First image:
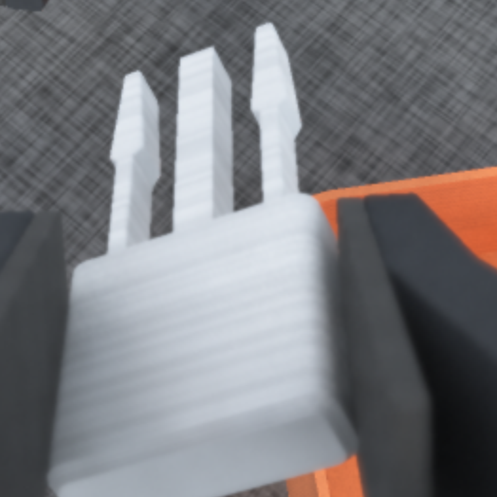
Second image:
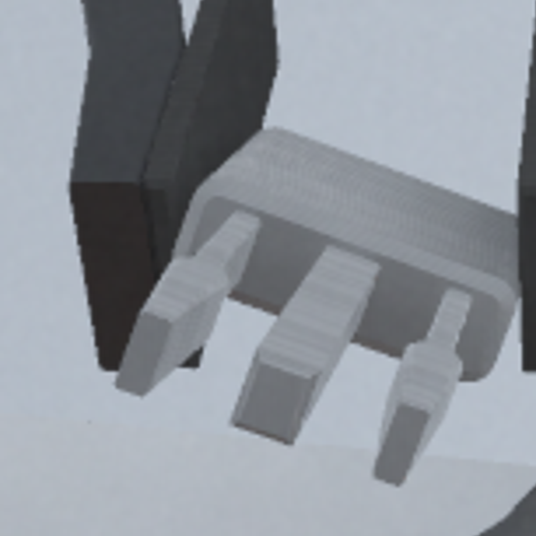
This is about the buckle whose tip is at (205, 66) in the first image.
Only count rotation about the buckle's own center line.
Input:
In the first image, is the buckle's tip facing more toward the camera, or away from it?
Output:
Away
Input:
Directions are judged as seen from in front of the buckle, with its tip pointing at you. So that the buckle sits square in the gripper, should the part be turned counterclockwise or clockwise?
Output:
Counterclockwise
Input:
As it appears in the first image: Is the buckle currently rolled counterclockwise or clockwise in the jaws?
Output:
Counterclockwise
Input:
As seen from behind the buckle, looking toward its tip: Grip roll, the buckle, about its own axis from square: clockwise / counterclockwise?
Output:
Counterclockwise
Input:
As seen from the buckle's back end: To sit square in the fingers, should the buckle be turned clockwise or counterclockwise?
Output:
Clockwise
